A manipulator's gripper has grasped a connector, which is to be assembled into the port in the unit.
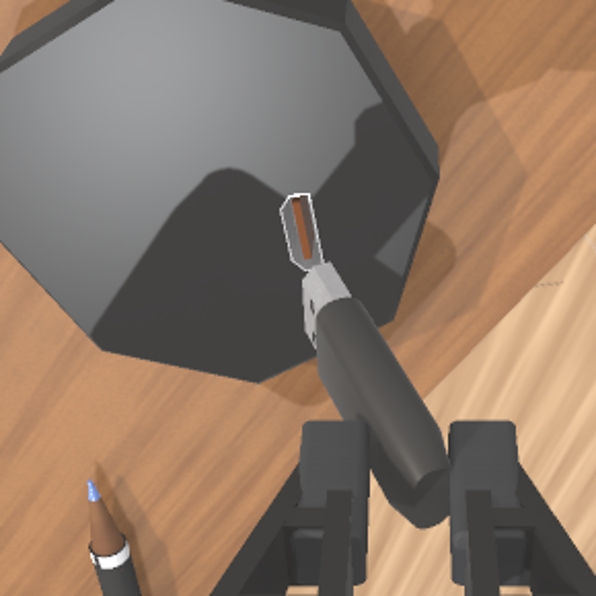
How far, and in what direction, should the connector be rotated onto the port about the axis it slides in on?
7 degrees counterclockwise

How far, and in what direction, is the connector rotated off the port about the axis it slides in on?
7 degrees clockwise

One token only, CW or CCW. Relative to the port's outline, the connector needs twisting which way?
CCW

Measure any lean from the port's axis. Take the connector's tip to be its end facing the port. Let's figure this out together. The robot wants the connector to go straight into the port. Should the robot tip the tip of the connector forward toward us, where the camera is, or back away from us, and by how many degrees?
Back away from us, 2 degrees.

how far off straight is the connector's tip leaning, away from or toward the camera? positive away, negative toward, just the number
-2°

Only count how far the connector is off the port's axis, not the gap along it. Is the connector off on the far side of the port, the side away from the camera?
No

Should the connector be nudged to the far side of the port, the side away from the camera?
Yes

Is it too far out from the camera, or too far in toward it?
Too far in toward the camera, 5 mm.

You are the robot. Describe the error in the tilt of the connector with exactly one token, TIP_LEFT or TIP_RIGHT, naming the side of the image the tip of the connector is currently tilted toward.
TIP_LEFT

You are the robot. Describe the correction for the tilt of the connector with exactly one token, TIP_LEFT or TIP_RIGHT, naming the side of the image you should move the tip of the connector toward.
TIP_RIGHT

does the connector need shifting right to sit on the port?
no

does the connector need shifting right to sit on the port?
no
